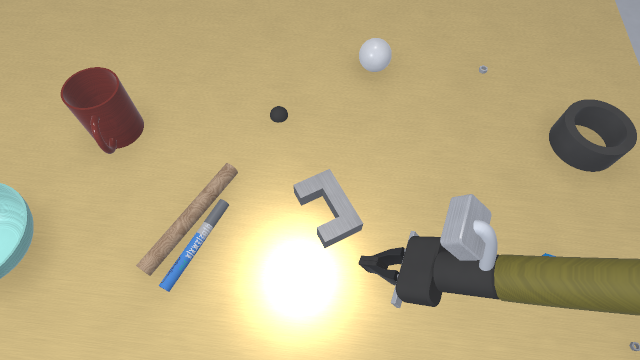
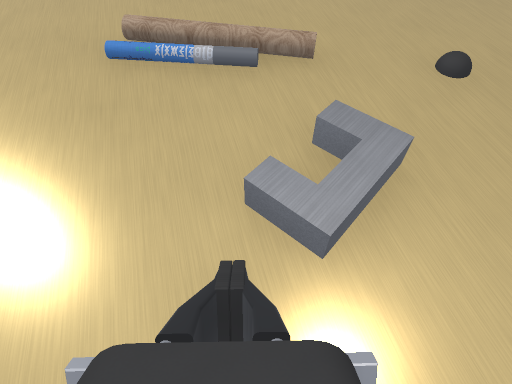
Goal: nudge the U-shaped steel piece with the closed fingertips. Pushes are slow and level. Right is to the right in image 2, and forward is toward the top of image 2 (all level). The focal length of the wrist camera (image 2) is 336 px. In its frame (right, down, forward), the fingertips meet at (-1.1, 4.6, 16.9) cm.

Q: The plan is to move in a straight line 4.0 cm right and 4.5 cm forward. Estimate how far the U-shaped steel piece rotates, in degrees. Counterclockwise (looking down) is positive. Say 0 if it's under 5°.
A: 0

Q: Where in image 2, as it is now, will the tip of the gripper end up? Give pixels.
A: (304, 210)

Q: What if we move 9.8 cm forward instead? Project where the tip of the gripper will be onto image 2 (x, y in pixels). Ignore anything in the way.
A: (239, 147)

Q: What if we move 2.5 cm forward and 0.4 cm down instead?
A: (235, 245)
